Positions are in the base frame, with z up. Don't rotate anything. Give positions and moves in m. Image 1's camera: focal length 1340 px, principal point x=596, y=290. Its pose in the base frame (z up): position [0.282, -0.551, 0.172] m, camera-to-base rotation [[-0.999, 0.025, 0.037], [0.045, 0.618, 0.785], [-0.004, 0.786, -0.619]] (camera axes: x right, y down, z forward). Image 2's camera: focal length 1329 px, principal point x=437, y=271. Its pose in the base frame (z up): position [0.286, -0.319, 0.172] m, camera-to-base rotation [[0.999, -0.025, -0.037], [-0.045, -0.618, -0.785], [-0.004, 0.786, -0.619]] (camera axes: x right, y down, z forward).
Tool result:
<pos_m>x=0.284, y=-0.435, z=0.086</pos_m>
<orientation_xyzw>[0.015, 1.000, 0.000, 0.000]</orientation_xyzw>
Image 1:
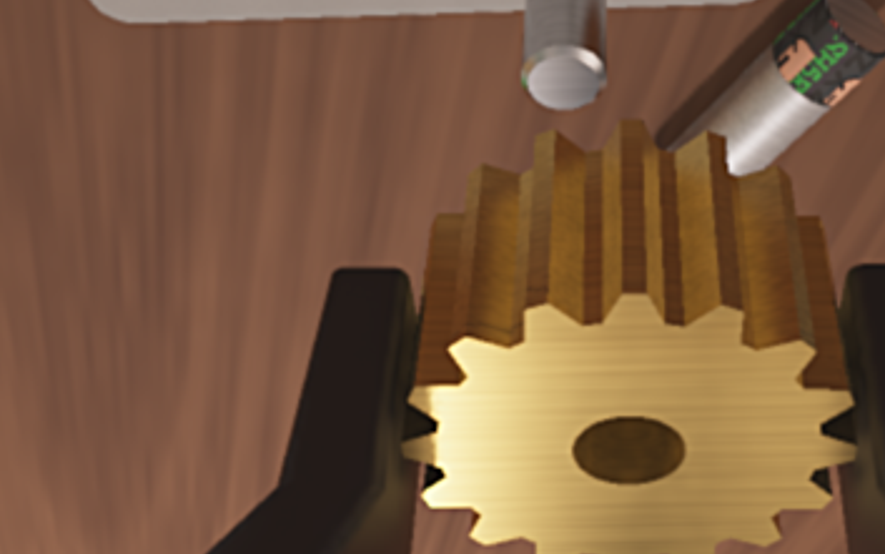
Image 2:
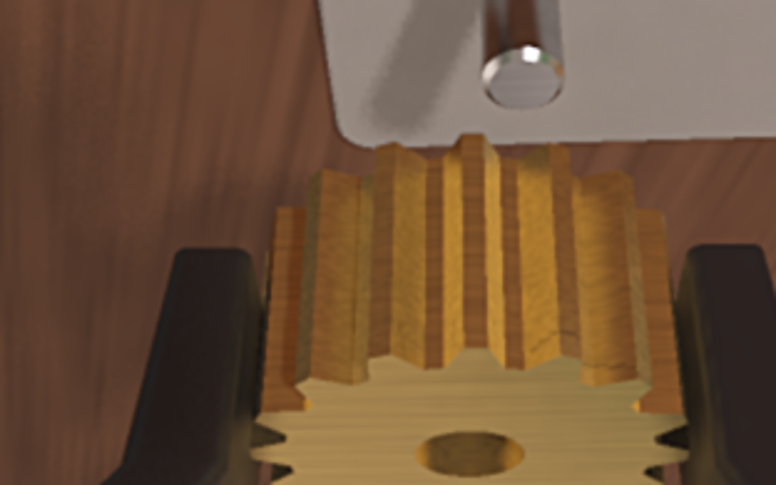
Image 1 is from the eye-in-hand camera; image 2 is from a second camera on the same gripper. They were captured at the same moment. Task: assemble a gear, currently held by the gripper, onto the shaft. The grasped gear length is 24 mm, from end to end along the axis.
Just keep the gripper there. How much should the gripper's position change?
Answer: x=0.000, y=0.000, z=0.000

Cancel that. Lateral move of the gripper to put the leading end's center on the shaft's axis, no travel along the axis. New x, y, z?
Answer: x=0.291, y=-0.437, z=0.086
